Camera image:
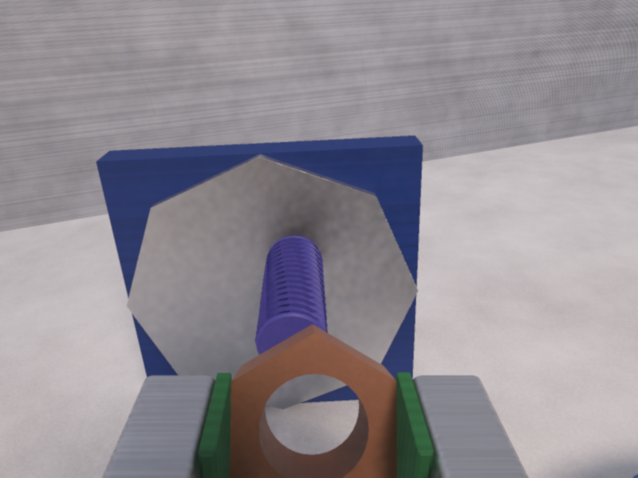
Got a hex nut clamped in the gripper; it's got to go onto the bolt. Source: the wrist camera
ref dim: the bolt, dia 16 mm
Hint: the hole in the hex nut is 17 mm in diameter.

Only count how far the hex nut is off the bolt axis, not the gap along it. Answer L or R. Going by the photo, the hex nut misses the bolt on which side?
R
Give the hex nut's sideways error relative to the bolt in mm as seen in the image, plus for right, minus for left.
+4 mm
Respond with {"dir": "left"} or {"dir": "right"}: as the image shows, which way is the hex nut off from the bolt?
{"dir": "right"}
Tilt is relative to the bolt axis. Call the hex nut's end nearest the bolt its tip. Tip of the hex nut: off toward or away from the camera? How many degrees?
Away, 29°
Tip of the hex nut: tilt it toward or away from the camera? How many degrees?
Toward, 29°
